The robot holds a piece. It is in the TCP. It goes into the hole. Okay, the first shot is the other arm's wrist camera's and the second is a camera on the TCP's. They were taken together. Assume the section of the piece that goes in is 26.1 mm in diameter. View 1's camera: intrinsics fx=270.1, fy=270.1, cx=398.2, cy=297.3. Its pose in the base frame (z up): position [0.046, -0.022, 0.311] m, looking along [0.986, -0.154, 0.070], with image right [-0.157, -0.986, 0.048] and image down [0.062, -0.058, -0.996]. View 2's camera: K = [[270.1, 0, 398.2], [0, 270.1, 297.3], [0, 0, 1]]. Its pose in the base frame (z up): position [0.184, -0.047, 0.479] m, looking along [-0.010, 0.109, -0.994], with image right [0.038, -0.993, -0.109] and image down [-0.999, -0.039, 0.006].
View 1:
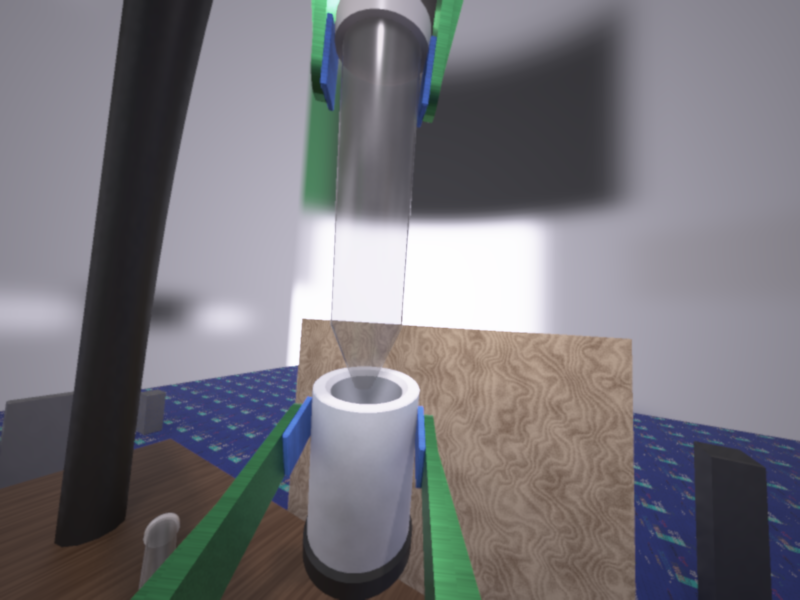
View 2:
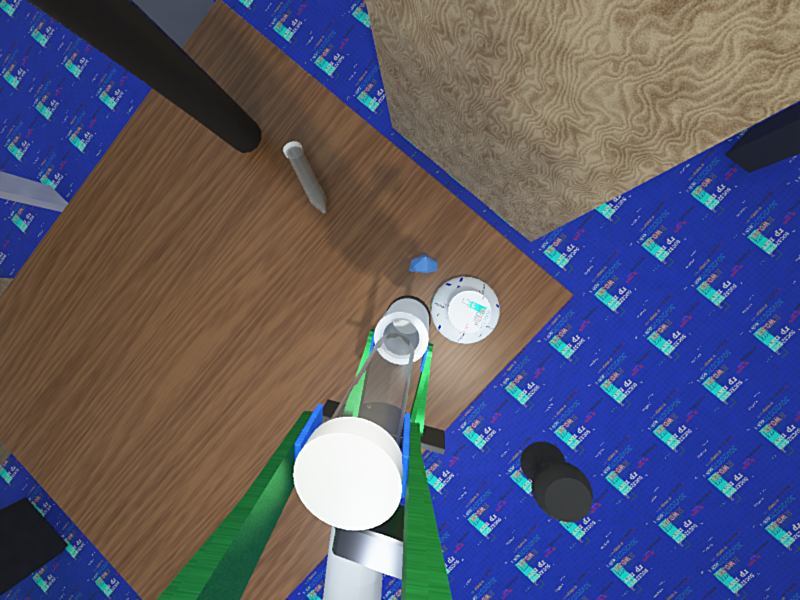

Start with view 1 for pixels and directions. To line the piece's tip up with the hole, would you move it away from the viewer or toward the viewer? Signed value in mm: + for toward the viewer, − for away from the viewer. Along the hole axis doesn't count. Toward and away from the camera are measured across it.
-1.7
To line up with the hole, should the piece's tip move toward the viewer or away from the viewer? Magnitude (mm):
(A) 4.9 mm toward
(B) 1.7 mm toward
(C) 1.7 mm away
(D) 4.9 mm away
C
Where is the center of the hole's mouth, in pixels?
[367, 384]
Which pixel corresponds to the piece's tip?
[363, 385]
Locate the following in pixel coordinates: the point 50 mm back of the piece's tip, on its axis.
[371, 251]
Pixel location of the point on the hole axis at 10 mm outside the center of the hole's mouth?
[368, 359]
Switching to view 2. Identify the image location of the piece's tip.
[398, 340]
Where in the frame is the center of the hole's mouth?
[400, 338]
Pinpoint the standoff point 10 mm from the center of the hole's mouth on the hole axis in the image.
[399, 343]
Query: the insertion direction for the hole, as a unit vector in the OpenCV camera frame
[0.12, -0.17, 0.98]
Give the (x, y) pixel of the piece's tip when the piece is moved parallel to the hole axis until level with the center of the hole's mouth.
[398, 340]
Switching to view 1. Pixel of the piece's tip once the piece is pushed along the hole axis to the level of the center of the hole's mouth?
[363, 386]
